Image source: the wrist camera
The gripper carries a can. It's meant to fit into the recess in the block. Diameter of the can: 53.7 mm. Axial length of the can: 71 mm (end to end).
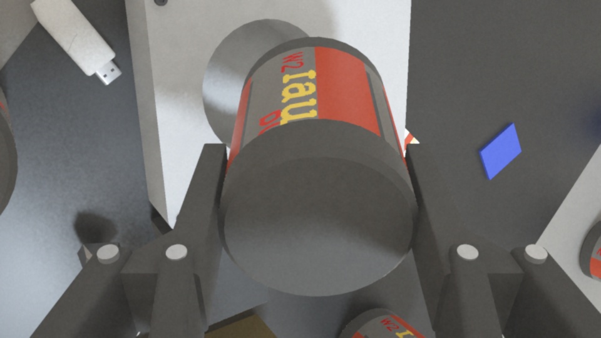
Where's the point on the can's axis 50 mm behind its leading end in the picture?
(316, 185)
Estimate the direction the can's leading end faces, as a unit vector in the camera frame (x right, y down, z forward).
[0.00, -0.59, 0.81]
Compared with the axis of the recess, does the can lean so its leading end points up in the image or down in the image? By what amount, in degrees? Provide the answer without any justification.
up, 27°
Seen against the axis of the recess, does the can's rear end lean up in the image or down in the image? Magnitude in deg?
down, 27°
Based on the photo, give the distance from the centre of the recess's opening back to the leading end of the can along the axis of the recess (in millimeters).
25 mm
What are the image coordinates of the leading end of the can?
(313, 103)
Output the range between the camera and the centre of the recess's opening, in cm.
21.6 cm
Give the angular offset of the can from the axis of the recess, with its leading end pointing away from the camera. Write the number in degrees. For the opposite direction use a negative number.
22
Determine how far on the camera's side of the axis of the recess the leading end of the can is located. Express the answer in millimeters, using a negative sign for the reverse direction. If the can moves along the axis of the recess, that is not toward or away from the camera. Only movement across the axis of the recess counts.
-6
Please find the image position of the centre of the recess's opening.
(269, 91)
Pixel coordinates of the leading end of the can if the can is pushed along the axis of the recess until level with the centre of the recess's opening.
(281, 93)
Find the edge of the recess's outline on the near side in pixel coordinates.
(205, 70)
